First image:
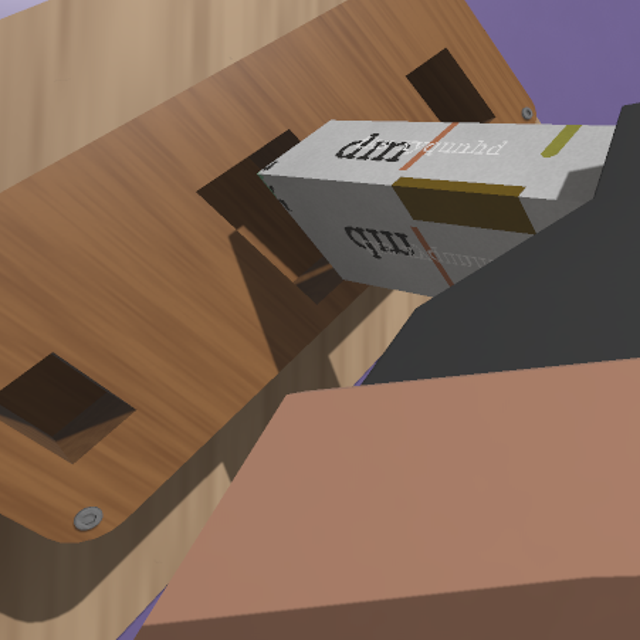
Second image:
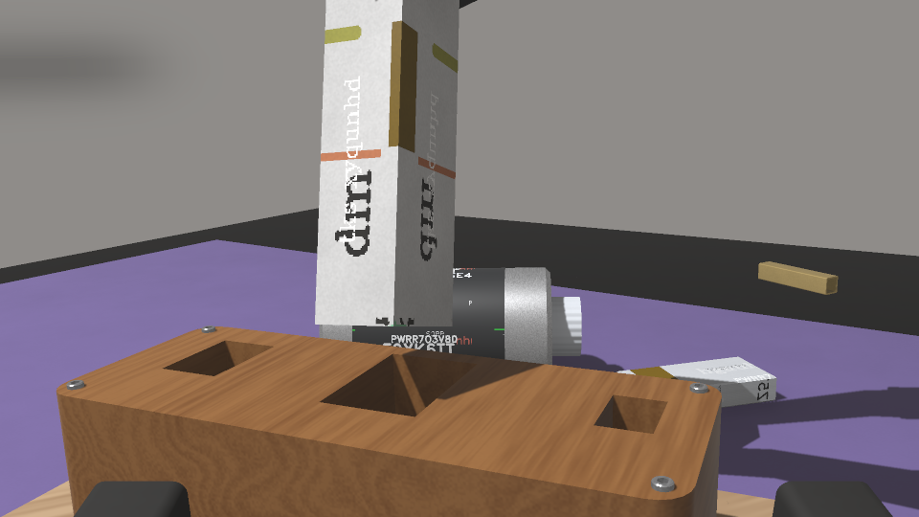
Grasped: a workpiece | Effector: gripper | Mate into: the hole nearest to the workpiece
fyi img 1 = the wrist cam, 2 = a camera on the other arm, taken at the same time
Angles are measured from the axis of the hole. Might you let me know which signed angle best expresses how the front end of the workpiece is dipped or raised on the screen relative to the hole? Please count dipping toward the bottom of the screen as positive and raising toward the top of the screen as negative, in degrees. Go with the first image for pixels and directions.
-13°
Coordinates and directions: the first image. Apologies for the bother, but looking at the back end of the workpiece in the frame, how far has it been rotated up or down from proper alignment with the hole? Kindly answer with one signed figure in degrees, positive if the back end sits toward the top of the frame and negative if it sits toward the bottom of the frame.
-13°
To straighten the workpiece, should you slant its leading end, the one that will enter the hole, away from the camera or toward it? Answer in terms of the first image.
away
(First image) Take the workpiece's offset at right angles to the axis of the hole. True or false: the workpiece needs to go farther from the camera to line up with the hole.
False
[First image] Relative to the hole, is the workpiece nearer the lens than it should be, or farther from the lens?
Farther
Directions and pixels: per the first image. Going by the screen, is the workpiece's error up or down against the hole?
The error is up on the screen.
